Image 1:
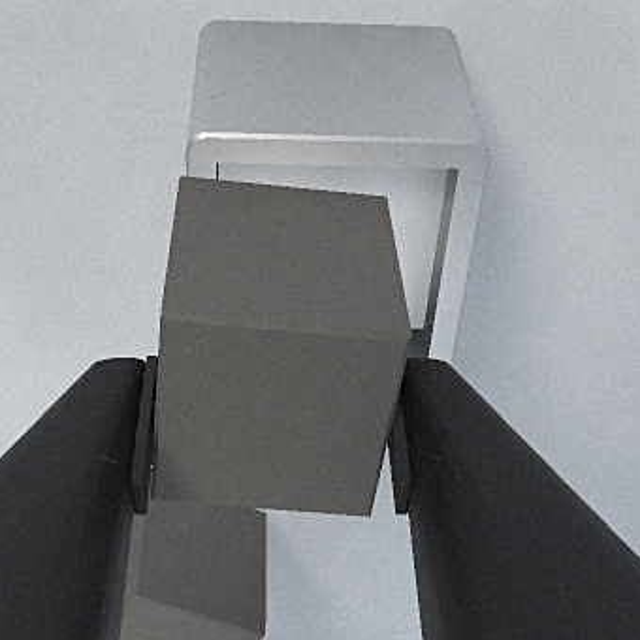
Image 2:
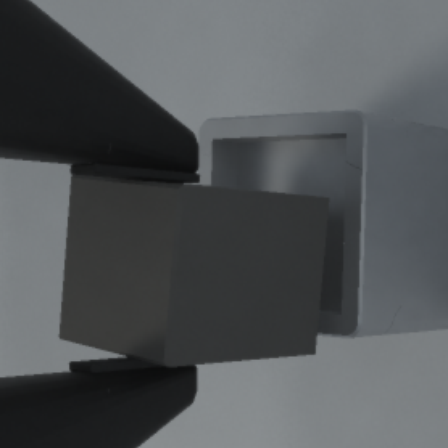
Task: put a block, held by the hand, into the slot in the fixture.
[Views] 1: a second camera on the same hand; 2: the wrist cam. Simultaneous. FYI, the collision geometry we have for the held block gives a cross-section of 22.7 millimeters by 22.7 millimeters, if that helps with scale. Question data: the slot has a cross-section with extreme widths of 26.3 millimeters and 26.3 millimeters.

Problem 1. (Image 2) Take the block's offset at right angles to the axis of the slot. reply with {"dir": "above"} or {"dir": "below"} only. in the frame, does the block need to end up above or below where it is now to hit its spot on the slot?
{"dir": "above"}

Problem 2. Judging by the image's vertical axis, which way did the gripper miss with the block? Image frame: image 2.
Down

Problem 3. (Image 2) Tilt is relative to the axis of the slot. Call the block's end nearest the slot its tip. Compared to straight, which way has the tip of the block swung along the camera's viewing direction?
Toward the camera

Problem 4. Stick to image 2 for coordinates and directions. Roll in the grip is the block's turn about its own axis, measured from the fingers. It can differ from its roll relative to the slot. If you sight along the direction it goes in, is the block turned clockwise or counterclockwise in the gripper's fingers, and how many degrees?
Clockwise, 6 degrees

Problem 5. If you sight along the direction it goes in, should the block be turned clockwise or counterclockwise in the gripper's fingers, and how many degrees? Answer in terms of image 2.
Counterclockwise, 6 degrees

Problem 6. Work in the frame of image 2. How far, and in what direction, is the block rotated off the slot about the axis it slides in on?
5 degrees clockwise

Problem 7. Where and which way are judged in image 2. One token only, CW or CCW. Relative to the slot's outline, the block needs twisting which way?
CCW

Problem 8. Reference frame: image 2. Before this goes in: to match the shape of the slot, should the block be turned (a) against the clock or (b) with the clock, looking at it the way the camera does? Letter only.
a
